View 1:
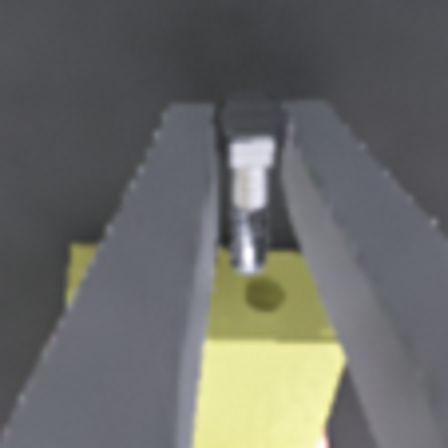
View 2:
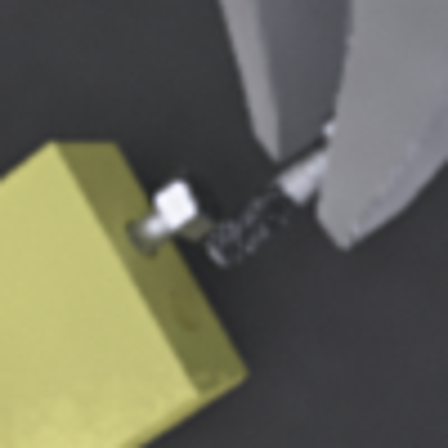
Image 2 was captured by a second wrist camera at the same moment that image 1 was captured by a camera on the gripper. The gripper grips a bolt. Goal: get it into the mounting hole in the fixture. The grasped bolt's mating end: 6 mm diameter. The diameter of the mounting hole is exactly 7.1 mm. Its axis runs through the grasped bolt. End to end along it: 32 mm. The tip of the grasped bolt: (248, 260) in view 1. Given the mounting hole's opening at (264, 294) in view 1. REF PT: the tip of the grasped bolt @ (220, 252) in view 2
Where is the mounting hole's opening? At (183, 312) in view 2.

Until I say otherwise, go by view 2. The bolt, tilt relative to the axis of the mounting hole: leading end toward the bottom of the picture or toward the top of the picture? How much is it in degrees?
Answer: down, 6°
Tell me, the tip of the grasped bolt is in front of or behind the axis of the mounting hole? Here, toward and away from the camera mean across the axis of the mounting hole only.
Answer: in front
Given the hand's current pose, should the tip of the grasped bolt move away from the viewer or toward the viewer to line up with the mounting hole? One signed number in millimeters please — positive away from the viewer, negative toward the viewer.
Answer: 1.6
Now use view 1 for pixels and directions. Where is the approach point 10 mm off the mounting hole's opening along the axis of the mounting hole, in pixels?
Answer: (271, 257)
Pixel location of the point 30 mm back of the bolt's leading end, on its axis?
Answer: (251, 126)
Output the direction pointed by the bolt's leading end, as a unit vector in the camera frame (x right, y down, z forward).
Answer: [0.01, 0.69, 0.73]
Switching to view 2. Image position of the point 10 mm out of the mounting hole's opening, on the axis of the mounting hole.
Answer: (230, 280)
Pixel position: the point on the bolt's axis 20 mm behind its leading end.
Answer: (312, 172)
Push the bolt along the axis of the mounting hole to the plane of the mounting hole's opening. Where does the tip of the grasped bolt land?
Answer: (163, 292)
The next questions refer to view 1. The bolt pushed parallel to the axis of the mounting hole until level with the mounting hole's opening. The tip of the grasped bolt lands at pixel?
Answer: (239, 305)
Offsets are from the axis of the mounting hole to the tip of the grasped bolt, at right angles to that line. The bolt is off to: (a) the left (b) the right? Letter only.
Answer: a
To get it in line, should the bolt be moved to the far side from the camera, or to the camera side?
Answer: To the far side from the camera, 3.2 mm.
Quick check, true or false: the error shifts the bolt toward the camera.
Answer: True
